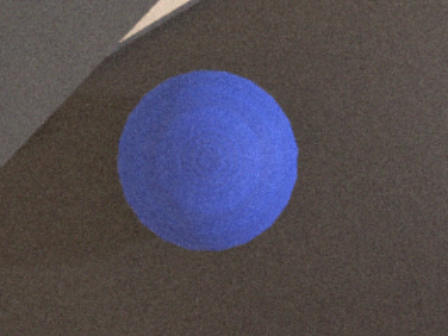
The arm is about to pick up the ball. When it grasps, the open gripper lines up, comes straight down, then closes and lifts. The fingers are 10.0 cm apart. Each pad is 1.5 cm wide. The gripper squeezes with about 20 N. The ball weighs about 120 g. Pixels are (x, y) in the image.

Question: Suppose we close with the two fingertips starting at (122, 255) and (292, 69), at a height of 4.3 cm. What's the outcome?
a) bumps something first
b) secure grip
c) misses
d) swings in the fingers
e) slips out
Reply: b
